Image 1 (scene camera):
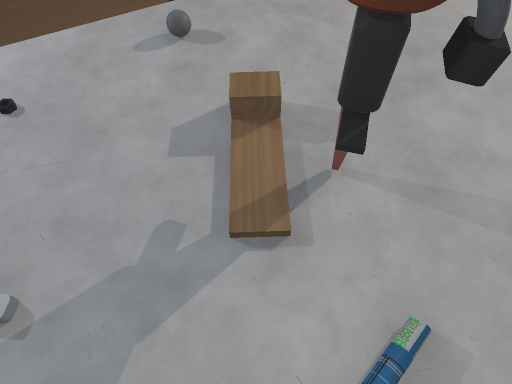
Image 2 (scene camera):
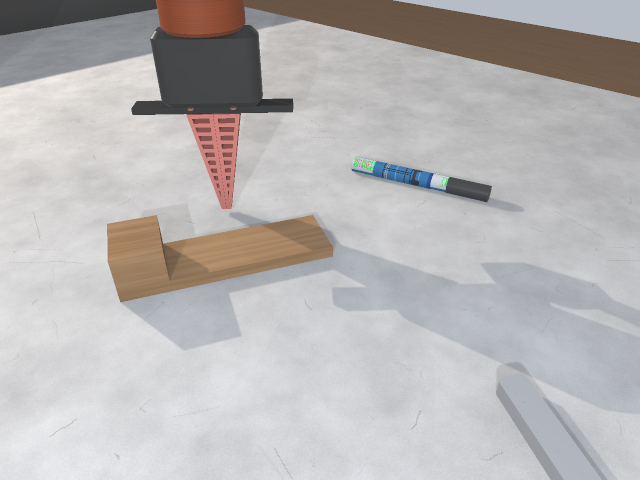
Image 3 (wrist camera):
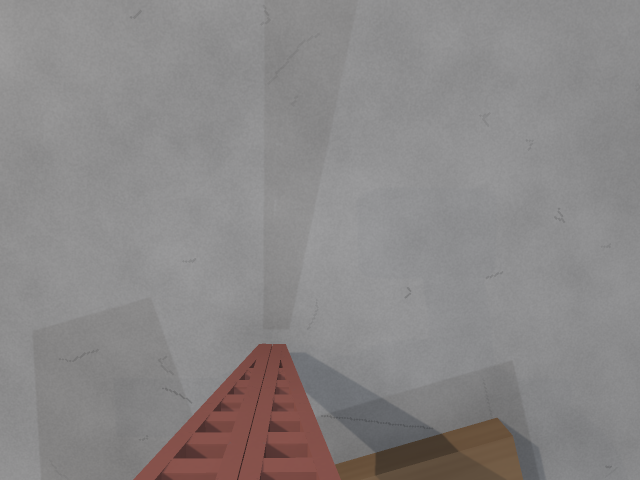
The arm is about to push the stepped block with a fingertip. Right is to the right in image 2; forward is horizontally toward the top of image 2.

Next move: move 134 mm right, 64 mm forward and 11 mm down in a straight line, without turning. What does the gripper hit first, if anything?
The table
